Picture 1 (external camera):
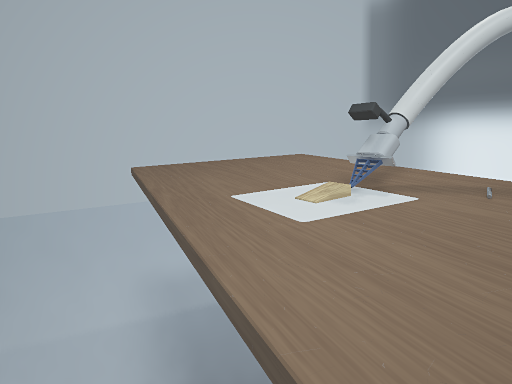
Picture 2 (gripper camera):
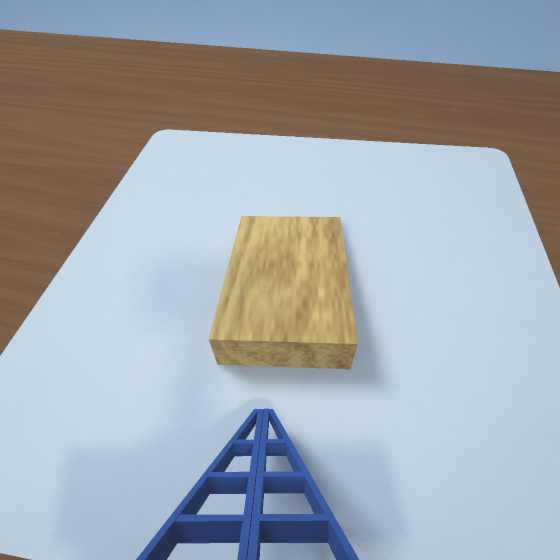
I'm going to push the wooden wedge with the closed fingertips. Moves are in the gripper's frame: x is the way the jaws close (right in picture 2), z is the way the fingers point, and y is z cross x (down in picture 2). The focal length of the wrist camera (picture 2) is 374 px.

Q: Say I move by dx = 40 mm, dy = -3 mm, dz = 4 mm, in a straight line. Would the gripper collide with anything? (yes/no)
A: no
